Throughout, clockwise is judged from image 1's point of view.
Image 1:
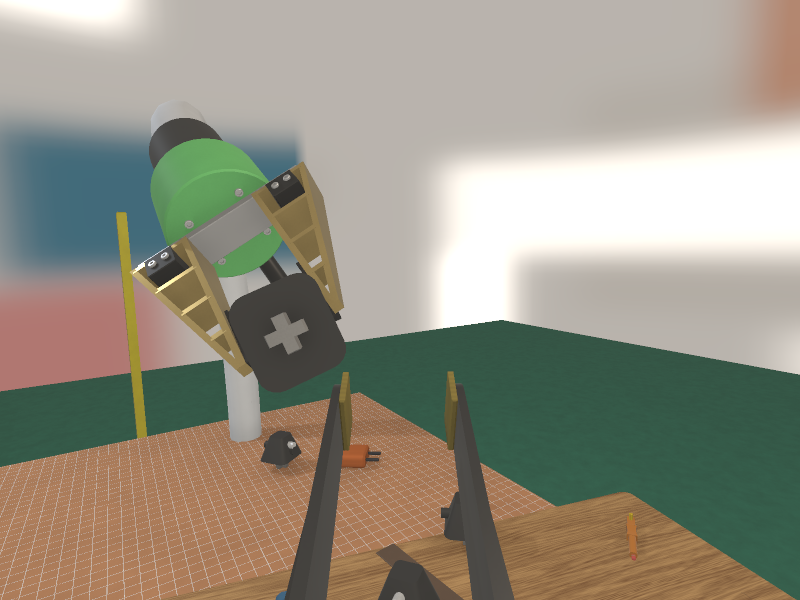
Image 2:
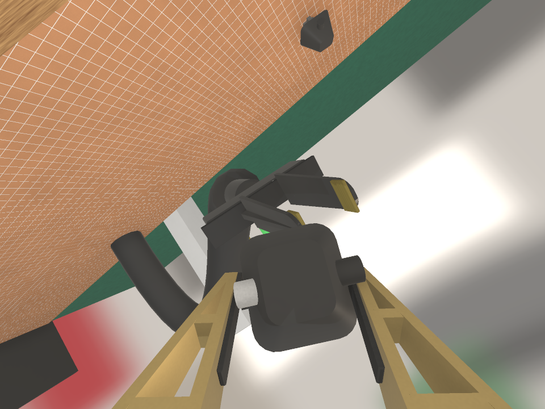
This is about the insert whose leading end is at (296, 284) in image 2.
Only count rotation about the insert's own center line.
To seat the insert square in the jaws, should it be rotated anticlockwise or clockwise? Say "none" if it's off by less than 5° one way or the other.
anticlockwise
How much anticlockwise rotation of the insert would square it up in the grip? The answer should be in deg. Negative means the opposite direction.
10
